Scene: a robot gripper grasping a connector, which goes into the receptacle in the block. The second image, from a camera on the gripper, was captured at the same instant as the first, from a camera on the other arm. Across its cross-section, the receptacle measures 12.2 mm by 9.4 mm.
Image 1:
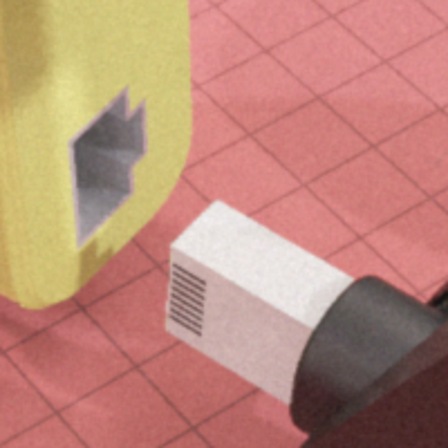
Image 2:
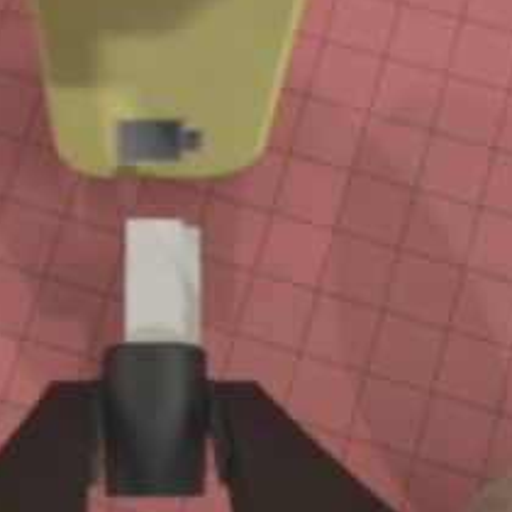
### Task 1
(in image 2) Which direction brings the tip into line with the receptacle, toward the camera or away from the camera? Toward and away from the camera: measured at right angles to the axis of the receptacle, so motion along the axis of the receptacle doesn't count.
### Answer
toward
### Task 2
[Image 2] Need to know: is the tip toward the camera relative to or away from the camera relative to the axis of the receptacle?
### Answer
away
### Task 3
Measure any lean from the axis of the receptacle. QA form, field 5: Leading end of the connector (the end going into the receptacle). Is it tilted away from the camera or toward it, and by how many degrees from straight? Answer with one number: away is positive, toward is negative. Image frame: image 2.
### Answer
-4°
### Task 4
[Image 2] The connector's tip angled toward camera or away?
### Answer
toward
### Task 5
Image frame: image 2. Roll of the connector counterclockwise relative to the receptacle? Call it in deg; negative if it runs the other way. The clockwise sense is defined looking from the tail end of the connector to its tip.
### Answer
-1
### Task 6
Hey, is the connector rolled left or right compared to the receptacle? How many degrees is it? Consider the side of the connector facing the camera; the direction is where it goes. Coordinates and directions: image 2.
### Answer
right, 1 degree
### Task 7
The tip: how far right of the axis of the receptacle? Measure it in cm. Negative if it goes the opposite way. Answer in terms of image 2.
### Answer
0.03
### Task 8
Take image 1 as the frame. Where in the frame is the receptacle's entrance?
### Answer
(102, 168)
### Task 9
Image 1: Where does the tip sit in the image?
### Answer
(189, 265)
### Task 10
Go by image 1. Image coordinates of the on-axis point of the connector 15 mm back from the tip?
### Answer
(330, 348)
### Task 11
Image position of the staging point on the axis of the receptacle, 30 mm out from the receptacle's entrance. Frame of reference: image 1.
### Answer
(393, 320)
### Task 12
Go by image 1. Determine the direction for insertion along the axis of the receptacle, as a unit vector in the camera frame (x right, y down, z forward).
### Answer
[-0.81, -0.45, 0.38]
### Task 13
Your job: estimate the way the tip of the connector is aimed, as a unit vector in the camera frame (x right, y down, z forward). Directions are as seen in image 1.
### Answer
[-0.81, -0.49, 0.33]
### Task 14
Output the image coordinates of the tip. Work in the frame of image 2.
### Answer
(152, 231)
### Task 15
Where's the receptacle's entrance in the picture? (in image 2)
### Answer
(149, 141)
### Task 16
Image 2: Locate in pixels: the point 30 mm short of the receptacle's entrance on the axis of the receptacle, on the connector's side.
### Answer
(151, 388)
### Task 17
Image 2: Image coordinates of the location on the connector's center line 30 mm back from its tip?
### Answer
(154, 474)
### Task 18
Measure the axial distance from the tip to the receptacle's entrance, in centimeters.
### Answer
0.89 cm
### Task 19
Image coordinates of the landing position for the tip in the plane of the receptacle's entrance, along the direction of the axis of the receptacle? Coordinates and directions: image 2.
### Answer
(152, 163)
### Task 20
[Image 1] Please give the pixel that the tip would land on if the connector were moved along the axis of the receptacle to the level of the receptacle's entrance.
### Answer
(109, 222)
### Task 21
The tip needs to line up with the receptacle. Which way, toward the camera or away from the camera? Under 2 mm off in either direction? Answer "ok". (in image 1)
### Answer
toward
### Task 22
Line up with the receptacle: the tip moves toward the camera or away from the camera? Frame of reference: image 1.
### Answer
toward
